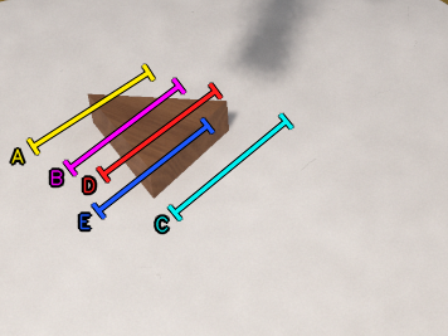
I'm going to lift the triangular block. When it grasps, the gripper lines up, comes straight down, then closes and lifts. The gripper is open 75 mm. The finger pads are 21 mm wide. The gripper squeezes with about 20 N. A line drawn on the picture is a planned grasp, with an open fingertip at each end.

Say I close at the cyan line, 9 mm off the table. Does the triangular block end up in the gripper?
No
